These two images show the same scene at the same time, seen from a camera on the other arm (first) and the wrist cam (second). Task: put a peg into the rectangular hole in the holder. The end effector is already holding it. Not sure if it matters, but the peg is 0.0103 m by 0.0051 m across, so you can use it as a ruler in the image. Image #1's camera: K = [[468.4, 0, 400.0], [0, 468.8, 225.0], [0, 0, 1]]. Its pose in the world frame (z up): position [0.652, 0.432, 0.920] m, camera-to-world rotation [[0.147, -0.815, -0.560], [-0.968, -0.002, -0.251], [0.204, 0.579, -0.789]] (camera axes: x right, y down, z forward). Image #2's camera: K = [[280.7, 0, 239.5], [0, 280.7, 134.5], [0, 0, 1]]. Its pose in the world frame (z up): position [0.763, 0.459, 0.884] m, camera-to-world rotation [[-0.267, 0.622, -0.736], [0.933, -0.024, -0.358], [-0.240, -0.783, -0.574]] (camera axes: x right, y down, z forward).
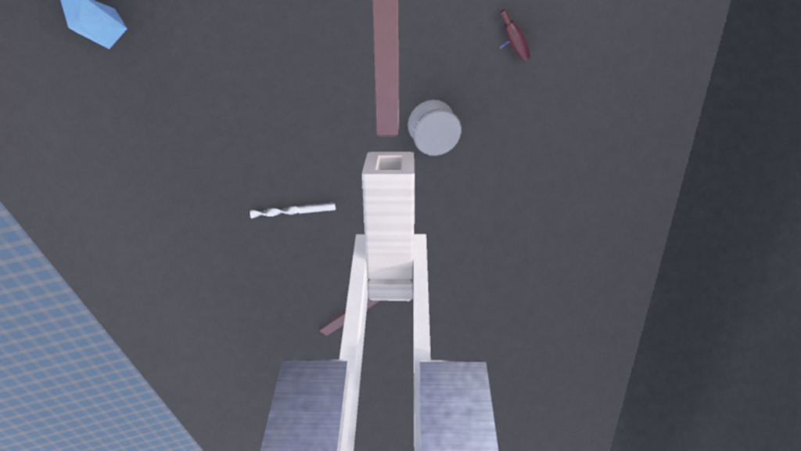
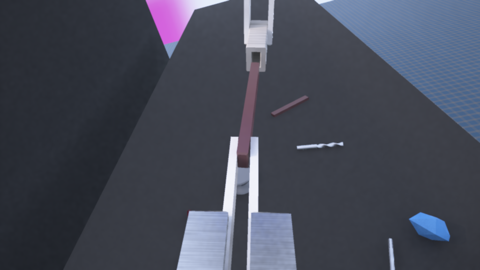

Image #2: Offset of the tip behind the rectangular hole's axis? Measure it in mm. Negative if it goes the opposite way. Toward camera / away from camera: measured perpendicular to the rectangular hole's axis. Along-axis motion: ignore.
1.6
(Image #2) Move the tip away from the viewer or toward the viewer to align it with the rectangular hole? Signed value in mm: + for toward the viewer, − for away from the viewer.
1.6
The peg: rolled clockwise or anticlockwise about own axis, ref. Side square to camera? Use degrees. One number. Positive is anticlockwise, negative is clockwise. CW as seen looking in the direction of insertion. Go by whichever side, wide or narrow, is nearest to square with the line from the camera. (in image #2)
7
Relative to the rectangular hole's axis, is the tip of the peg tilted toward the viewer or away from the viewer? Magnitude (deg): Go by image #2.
Away, 3 degrees
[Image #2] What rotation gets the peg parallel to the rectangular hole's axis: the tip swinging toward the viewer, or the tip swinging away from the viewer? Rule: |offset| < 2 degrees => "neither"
Toward
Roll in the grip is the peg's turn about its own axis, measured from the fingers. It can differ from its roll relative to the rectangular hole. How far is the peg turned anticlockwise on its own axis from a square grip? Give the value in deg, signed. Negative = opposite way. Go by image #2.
0
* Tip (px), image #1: (388, 130)
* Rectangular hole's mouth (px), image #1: (389, 162)
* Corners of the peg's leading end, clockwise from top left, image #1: (382, 125), (396, 125), (395, 136), (380, 136)
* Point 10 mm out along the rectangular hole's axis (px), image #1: (388, 123)
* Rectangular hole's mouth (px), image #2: (255, 59)
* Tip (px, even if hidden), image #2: (255, 69)
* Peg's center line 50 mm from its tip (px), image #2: (247, 122)
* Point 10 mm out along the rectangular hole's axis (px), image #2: (254, 68)
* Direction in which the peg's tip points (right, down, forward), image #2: [0.11, -0.70, 0.70]
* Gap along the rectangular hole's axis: 7.8 mm
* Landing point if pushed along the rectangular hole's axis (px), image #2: (256, 62)
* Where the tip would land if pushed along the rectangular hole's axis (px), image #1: (388, 160)
